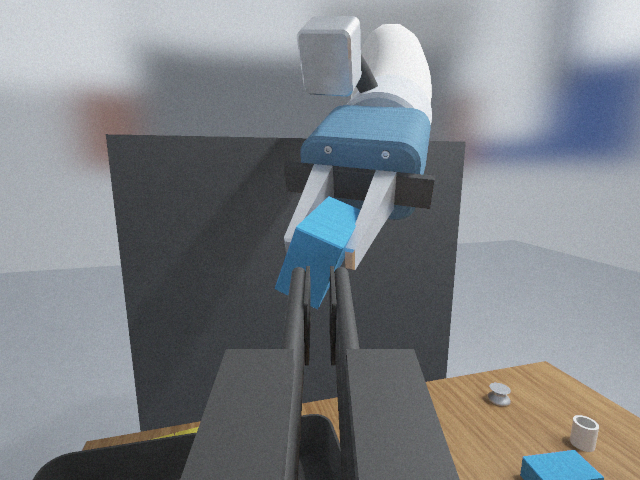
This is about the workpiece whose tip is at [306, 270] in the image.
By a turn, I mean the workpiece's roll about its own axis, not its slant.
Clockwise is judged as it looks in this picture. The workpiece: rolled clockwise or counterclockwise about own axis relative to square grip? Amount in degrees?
17° clockwise
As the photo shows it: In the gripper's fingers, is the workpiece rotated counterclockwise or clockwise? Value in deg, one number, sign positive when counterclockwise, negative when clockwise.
-17
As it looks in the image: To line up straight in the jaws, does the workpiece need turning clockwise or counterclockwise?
Counterclockwise
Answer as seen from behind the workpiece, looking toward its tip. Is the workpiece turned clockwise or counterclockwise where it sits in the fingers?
Counterclockwise
